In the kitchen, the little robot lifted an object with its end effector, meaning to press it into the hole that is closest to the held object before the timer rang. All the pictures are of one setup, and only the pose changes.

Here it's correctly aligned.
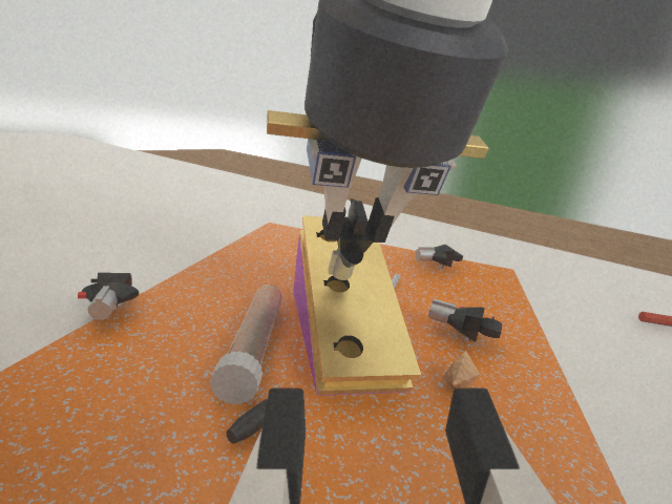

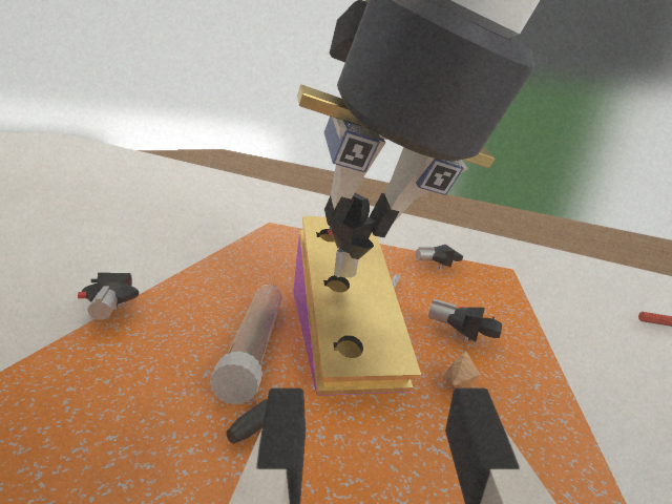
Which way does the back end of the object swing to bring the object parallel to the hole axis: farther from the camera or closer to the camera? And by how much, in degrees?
13 degrees closer
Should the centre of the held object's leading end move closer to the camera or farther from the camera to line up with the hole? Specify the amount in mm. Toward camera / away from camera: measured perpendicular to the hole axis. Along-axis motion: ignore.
1 mm farther
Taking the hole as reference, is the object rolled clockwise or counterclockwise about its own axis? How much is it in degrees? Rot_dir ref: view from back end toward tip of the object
31 degrees counterclockwise
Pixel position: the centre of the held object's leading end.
(346, 272)
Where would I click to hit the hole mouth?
(338, 283)
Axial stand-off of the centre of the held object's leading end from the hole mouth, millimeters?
13 mm

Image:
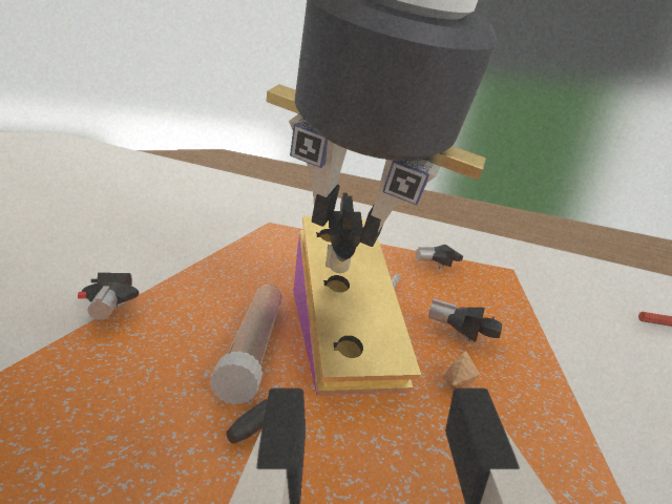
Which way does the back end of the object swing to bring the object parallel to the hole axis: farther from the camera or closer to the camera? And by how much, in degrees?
5 degrees farther
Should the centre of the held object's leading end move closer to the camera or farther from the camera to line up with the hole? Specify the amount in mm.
4 mm closer
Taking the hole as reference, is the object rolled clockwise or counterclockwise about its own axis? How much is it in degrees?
4 degrees clockwise
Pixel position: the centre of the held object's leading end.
(339, 265)
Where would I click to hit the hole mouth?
(338, 283)
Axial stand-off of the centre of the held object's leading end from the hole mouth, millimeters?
12 mm

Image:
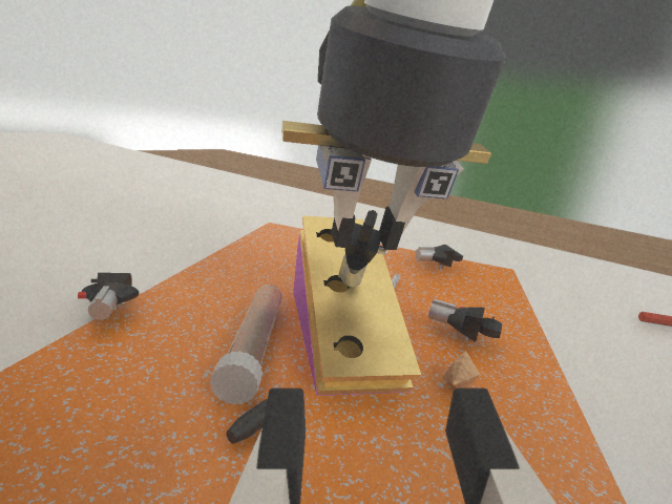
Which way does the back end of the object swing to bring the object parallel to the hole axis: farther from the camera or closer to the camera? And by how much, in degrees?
0 degrees
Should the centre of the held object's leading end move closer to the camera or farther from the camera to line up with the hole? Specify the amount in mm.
3 mm closer
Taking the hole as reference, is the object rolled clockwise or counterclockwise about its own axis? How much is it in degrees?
24 degrees clockwise
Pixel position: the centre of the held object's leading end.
(351, 279)
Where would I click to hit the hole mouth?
(338, 283)
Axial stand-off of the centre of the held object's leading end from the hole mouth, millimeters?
4 mm

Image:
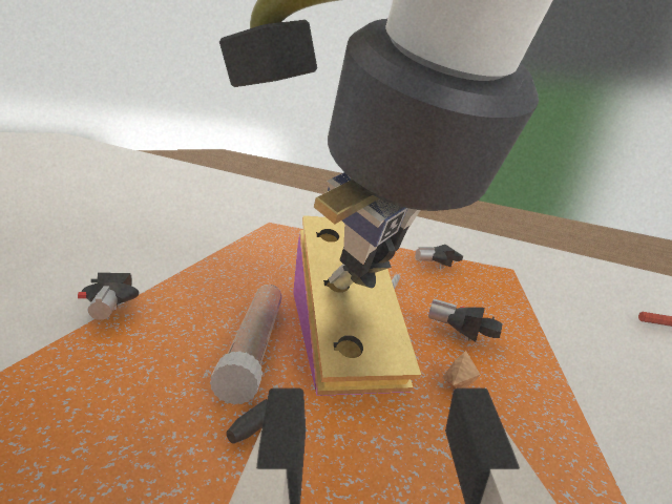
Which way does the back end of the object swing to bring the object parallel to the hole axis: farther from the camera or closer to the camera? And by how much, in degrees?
7 degrees farther
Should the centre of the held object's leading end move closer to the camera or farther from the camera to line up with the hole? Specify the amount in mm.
0 mm
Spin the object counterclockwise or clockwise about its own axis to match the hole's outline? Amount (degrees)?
18 degrees clockwise
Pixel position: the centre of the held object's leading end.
(339, 280)
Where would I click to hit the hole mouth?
(338, 283)
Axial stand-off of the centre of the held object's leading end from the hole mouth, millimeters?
4 mm

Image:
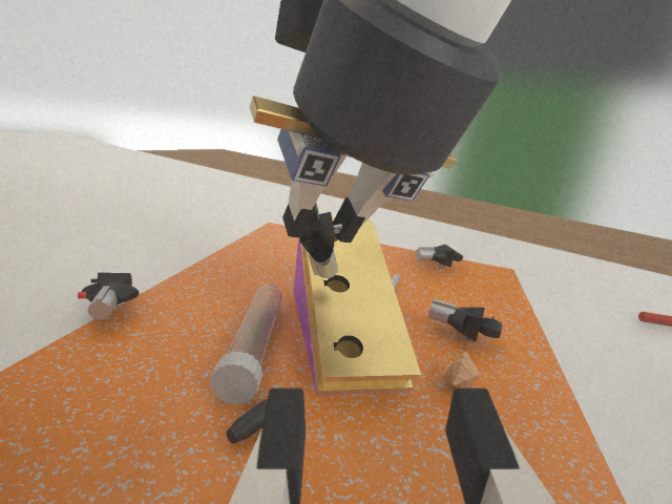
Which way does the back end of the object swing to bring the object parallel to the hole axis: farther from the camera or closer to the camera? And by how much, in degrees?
6 degrees farther
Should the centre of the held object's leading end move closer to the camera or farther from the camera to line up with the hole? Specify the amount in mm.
4 mm farther
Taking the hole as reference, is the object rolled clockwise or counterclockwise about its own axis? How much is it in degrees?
1 degree clockwise
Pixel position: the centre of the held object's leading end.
(327, 270)
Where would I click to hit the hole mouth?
(338, 283)
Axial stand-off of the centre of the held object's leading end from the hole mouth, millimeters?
12 mm
